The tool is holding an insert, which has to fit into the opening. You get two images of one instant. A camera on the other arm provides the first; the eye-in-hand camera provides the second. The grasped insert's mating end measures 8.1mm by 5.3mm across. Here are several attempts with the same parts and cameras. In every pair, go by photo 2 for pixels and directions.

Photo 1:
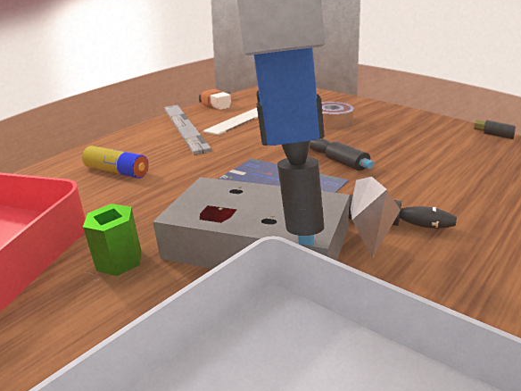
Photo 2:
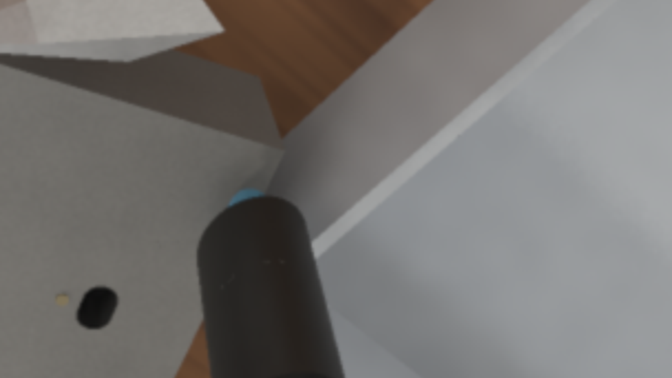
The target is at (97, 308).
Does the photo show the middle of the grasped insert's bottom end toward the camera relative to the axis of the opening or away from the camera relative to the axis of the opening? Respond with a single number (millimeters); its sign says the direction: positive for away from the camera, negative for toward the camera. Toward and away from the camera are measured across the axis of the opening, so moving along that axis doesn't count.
-14
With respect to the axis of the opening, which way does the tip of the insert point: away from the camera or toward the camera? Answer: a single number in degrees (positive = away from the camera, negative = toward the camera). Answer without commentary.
-5
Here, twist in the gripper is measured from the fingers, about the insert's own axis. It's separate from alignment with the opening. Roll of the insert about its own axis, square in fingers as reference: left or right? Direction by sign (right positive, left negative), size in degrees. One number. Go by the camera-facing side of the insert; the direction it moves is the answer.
25
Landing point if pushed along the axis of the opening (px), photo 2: (244, 207)
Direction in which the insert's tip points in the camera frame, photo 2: [-0.02, -0.54, 0.84]
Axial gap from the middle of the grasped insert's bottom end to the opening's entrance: 1 mm

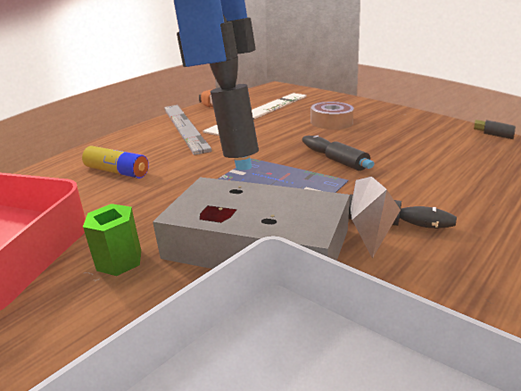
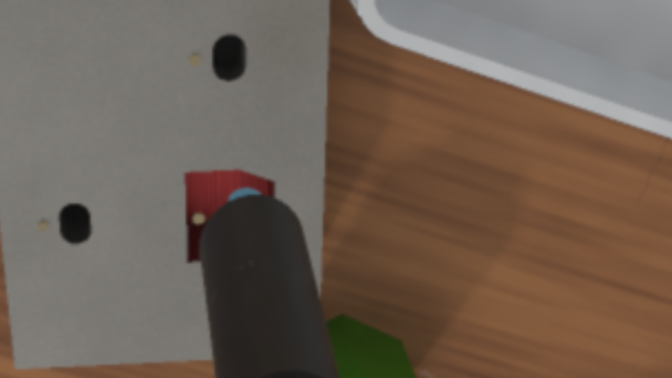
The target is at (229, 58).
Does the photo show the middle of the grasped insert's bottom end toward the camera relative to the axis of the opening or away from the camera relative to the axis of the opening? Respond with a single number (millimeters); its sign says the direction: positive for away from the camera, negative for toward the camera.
11
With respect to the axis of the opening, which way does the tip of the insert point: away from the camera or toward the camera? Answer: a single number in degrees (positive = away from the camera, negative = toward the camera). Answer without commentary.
-8
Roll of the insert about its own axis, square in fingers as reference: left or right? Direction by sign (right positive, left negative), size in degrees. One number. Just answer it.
0
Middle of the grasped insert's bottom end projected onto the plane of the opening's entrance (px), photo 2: (225, 124)
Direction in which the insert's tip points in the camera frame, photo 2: [-0.02, -0.54, 0.84]
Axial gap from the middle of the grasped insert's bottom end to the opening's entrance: 28 mm

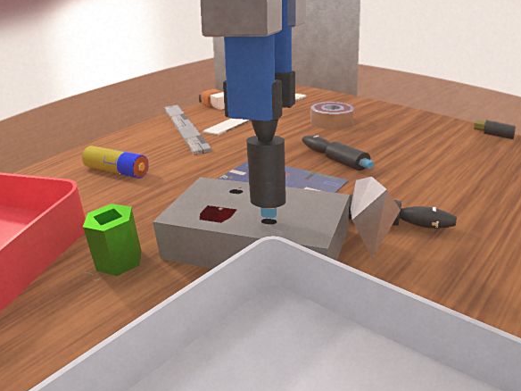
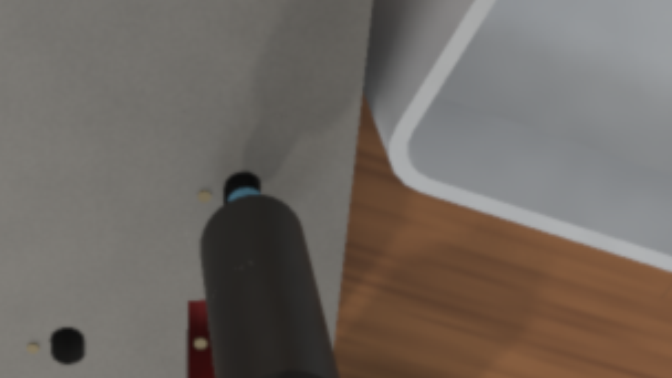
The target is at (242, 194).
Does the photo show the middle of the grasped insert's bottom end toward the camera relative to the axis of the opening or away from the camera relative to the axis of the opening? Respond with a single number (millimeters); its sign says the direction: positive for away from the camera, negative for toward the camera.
0
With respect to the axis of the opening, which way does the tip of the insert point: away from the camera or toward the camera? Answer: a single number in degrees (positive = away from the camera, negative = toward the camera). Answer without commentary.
0
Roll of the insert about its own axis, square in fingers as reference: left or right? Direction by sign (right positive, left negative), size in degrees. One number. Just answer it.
0
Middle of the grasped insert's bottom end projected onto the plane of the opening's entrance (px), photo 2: (242, 194)
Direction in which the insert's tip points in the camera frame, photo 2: [-0.02, -0.54, 0.84]
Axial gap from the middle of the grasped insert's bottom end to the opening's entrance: 4 mm
